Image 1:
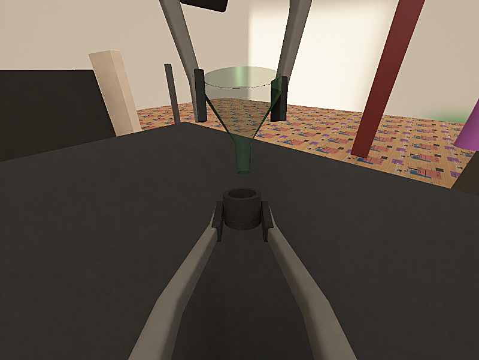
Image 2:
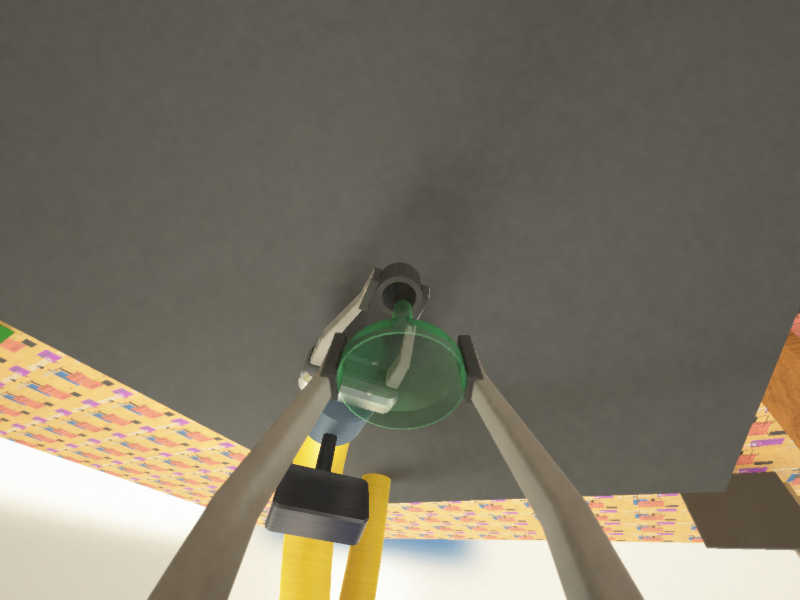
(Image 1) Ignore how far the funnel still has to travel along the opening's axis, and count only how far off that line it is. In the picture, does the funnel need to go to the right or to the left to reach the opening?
It needs to go to the left.

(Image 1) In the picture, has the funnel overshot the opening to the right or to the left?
It has overshot to the right.

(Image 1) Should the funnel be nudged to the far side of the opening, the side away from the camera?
No

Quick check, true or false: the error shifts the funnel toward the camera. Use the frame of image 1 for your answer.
False

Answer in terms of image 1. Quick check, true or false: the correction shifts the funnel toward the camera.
True
